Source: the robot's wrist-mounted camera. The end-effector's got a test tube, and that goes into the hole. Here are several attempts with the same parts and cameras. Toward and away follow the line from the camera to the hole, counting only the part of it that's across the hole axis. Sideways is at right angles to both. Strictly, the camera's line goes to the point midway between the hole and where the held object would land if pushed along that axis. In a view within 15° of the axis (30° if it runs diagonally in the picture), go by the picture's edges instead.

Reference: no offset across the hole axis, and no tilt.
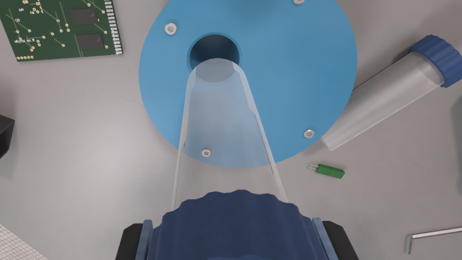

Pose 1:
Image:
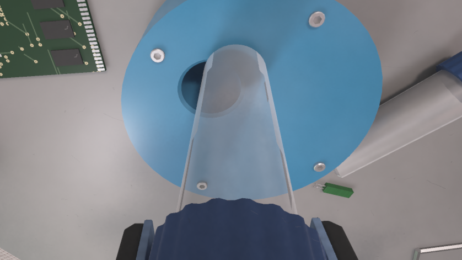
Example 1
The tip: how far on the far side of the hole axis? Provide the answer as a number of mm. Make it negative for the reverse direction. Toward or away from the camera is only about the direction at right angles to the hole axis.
-7
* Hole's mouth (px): (211, 90)

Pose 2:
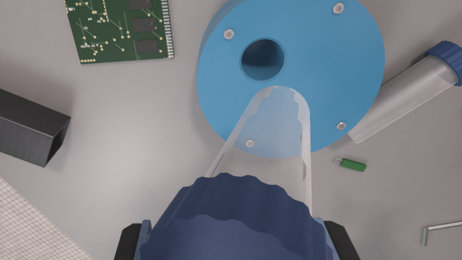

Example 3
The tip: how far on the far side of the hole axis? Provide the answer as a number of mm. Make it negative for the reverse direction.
+1
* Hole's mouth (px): (263, 61)

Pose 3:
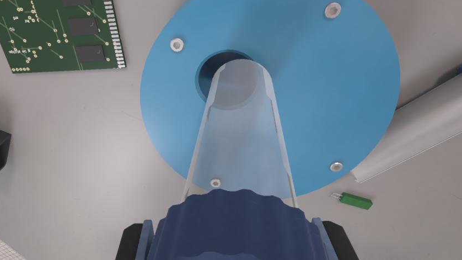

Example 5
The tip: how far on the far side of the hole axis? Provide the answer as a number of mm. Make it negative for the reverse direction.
0
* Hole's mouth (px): (227, 81)

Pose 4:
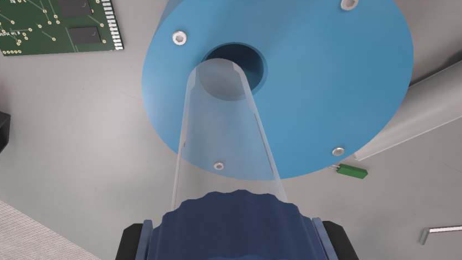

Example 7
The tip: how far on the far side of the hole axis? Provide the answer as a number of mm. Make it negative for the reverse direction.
+2
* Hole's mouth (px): (232, 73)

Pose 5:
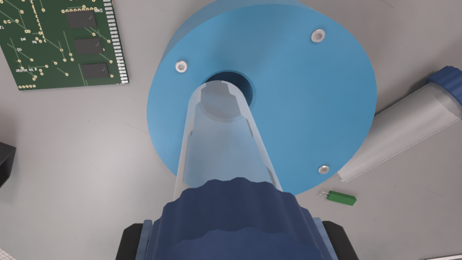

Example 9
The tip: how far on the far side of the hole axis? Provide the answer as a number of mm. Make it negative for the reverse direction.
-4
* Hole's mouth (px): (226, 97)

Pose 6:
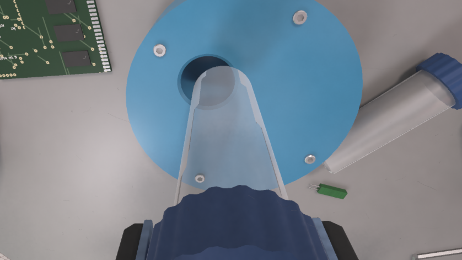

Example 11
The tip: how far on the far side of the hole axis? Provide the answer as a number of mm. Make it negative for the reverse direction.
-2
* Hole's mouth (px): (207, 83)

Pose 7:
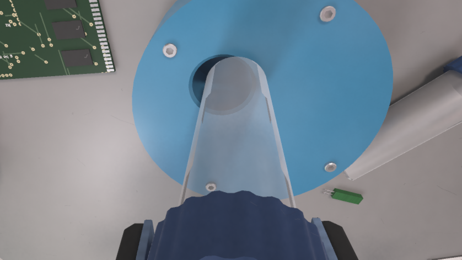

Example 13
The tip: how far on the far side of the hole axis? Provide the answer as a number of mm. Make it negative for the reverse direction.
-2
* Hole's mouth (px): (222, 86)
